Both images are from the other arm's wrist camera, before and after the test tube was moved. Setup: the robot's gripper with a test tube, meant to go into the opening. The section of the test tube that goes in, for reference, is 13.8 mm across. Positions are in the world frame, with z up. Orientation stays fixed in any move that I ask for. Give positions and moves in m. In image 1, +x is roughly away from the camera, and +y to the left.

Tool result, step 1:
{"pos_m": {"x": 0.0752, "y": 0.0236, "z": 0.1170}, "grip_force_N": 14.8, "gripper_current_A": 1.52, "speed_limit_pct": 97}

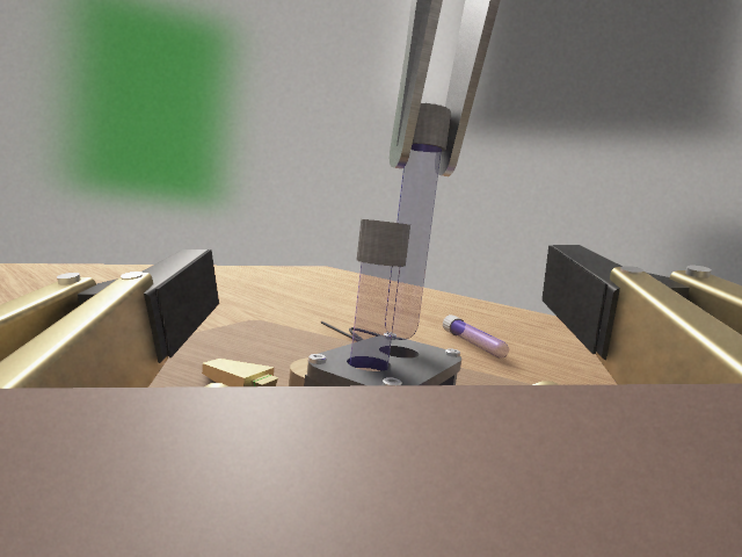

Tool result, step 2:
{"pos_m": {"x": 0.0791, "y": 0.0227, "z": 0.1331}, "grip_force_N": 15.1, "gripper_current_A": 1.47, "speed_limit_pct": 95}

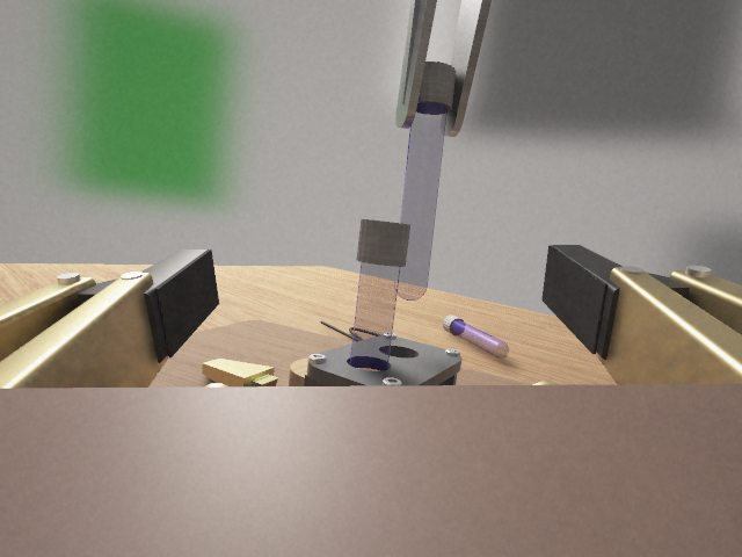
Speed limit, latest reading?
95%
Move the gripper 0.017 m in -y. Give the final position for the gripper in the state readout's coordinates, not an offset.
{"x": 0.0791, "y": 0.0057, "z": 0.1331}
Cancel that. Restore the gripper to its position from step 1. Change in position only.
{"x": -0.0039, "y": 0.0009, "z": -0.0161}
